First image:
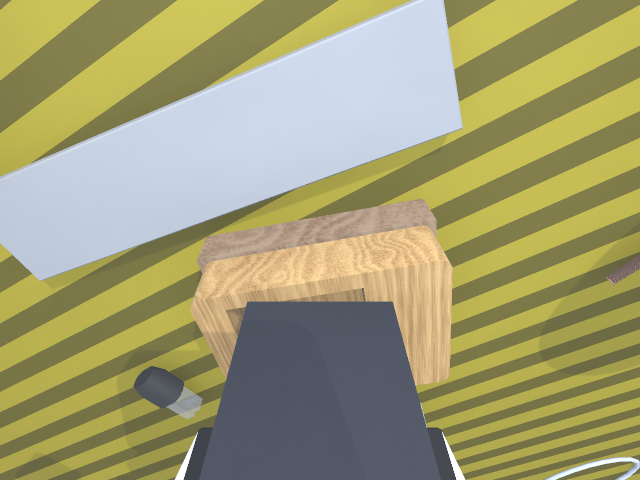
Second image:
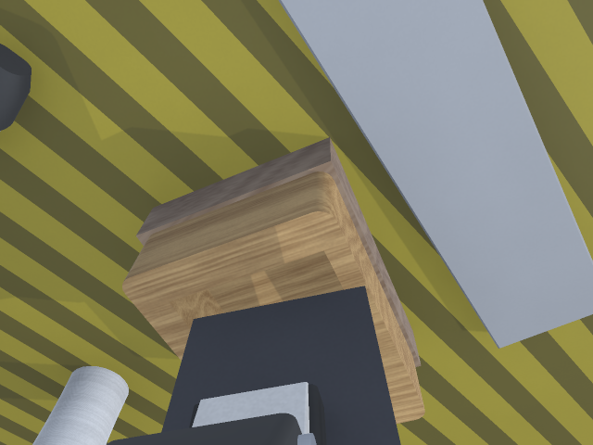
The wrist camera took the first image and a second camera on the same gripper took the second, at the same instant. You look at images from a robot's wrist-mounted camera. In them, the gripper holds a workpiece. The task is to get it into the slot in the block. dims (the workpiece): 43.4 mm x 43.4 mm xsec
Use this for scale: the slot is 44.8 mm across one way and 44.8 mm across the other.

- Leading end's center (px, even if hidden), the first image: (320, 351)
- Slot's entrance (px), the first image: (307, 345)
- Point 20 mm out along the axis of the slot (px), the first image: (308, 397)
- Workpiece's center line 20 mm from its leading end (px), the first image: (319, 405)
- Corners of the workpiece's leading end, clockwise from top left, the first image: (250, 301), (389, 301), (378, 393), (261, 393)
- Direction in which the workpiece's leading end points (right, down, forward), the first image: [0.00, -0.50, 0.87]
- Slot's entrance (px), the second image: (279, 335)
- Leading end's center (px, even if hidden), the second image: (298, 361)
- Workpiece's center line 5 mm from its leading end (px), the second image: (298, 376)
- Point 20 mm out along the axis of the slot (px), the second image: (273, 398)
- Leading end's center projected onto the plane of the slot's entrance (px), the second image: (299, 343)
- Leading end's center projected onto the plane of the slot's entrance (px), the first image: (319, 336)
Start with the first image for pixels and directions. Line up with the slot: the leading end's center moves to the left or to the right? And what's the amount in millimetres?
4.1 mm left
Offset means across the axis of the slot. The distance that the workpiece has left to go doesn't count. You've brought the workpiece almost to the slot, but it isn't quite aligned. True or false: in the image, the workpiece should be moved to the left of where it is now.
True
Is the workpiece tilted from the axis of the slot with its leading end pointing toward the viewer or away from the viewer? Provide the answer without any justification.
Away
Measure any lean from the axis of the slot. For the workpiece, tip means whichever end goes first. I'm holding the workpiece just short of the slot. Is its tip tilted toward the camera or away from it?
Away from the camera.
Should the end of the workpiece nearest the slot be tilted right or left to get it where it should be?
left
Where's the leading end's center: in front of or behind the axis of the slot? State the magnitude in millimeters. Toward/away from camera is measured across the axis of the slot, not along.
4.5 mm in front
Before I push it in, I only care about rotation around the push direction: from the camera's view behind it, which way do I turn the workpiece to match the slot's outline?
Counterclockwise
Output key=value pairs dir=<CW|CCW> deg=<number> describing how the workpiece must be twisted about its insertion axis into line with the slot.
dir=CCW deg=10
